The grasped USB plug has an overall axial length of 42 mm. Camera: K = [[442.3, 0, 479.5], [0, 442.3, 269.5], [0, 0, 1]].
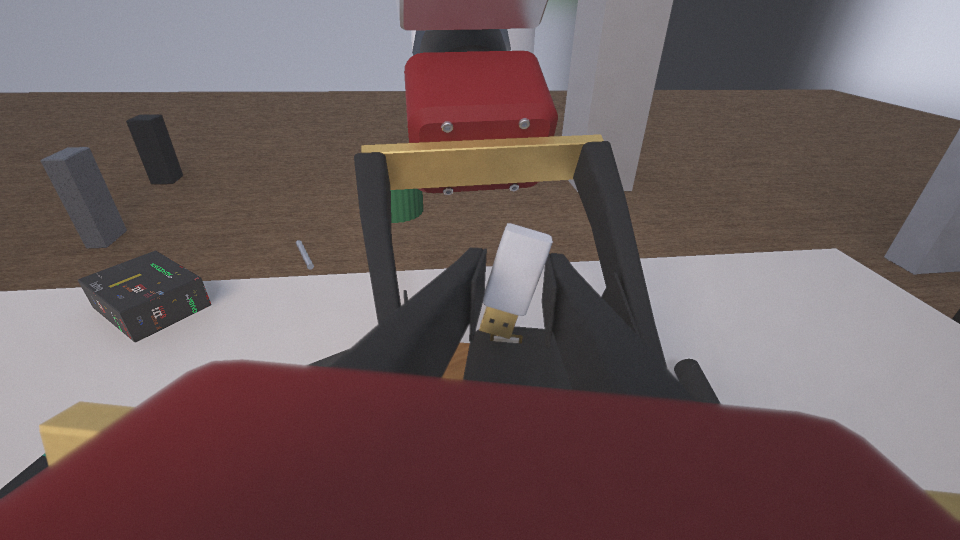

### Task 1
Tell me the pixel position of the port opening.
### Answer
[506, 338]
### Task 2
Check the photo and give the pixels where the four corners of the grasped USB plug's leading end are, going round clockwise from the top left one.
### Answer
[480, 324], [510, 333], [509, 339], [479, 330]
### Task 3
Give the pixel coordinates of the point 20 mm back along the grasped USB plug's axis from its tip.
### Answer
[510, 287]
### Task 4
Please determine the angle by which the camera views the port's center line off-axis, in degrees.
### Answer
49.2
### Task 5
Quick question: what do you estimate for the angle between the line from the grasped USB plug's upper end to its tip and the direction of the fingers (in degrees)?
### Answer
82.7
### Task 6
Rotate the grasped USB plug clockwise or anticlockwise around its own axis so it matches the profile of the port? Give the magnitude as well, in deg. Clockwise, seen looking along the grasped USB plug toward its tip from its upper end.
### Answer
0.0°
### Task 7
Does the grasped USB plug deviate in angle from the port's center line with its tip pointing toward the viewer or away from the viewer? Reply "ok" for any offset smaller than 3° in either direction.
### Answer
Toward
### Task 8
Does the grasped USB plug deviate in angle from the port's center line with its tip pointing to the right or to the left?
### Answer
Left
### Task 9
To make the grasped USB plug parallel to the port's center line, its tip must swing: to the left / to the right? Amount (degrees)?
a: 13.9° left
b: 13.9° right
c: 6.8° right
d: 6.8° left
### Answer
b
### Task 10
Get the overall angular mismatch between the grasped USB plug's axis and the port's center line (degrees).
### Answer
15.9
